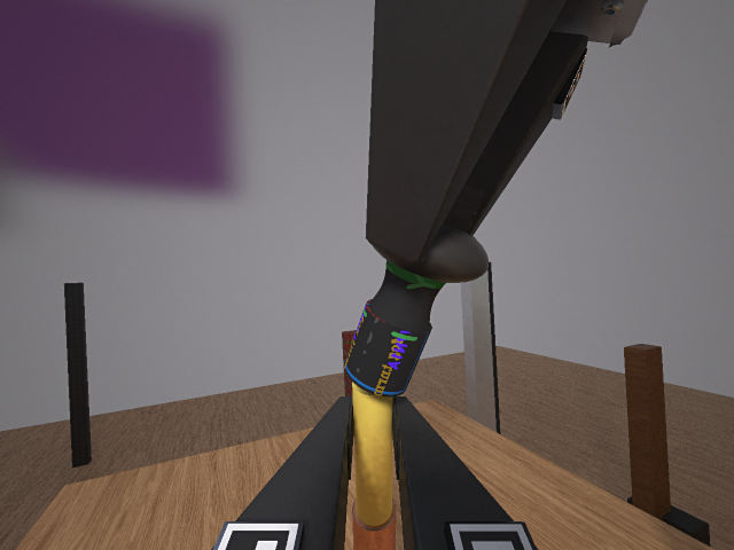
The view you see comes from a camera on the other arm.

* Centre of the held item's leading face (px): [375, 374]
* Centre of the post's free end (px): [372, 382]
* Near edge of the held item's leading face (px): [375, 395]
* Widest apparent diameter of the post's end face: 41 px
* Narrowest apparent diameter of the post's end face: 24 px
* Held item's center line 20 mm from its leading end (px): [394, 326]
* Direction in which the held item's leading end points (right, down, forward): [-0.32, 0.91, 0.27]
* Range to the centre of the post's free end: 13.2 cm
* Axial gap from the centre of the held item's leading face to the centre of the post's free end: 0.64 cm
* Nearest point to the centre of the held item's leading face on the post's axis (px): [372, 367]
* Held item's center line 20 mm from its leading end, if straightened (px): [375, 323]
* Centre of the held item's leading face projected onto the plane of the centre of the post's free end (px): [375, 390]

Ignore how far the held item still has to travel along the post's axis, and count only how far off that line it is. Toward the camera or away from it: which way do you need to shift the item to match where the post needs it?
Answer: Away

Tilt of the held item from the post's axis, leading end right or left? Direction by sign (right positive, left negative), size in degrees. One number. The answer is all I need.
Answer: -19
